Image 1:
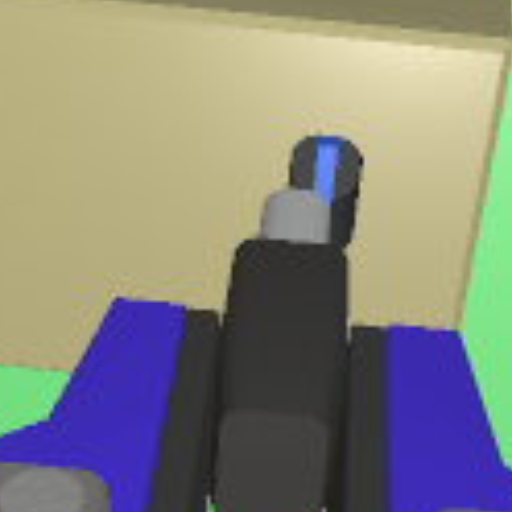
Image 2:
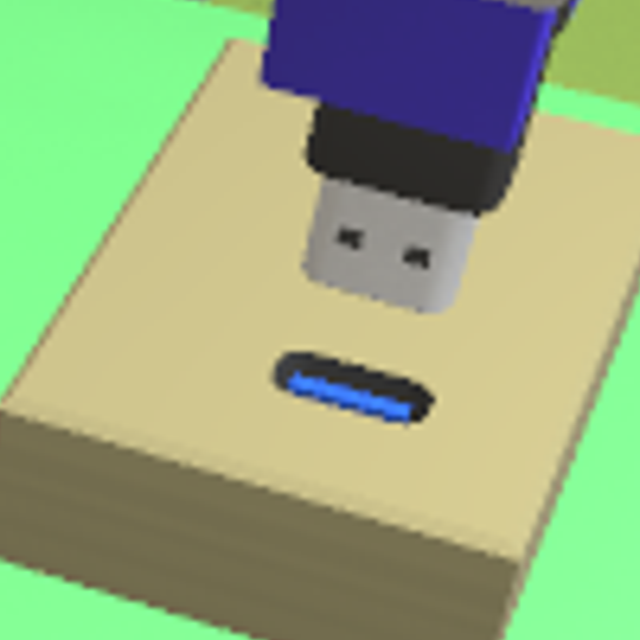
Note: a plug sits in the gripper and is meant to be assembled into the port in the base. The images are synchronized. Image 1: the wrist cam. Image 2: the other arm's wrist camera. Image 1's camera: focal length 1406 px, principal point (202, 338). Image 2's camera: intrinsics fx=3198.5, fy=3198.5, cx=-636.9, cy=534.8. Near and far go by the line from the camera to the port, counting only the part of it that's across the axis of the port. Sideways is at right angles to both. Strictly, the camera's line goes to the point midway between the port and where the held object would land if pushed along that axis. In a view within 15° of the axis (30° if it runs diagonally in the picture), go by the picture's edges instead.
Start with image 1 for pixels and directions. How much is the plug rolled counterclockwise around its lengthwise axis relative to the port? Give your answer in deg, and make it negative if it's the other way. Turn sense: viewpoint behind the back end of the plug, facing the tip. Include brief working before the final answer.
Across its tip, its midline runs from (259, 244) to (325, 251)
Matched to the port, that would run from (259, 244) to (325, 251)
So it's rolled about 0°
So: 0

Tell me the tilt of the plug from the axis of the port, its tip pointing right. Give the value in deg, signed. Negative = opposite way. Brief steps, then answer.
Tip at (292, 247)
20 mm back along its center line: (278, 394)
If it were straight, that would be at (271, 399)
The difference has a component of 5.8 px right
At about 14.21 px/mm, that's 5.8 / 14.21 = 0.4 mm
Its back end leans asin(0.4 / 20) = 1° that way, so its tip points left
So: -1

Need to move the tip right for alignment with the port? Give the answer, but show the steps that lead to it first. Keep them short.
Tip at (292, 247), port at (322, 197)
Gap along the axis ≈ 8.4 mm
Pushed straight in, it lands at (299, 196)
Its miss has a component of 22.6 px left
Scale that way ≈ 11.55 px/mm
Offset = 22.6 / 11.55 = 2.0 mm
So: Yes

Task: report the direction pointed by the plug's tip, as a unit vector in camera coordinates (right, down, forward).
[0.10, -0.57, 0.82]

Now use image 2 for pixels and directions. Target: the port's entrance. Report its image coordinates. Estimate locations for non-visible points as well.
(351, 387)

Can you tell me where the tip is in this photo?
(378, 281)

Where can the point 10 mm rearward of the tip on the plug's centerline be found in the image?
(408, 169)

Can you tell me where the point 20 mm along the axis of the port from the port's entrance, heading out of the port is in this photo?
(405, 162)

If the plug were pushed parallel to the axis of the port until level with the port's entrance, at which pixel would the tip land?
(356, 373)

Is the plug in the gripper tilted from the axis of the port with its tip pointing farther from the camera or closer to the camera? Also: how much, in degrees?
Farther, 1°

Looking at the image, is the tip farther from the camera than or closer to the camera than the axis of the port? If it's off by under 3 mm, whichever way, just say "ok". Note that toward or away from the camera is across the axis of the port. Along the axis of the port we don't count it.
ok

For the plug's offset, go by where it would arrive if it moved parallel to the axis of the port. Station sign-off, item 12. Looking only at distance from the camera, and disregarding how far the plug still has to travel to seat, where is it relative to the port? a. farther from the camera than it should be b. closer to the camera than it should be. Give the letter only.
a
